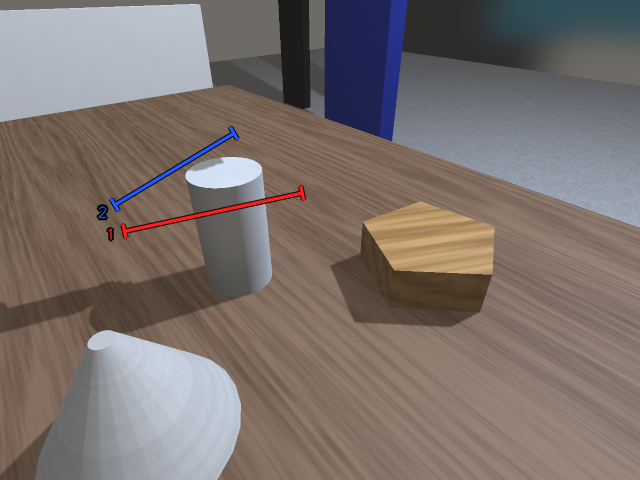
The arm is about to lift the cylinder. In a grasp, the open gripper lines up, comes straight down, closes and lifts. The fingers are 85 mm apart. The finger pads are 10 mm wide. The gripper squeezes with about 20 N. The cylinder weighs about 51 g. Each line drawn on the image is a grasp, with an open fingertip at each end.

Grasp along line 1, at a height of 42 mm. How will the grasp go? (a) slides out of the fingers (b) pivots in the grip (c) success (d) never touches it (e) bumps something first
c
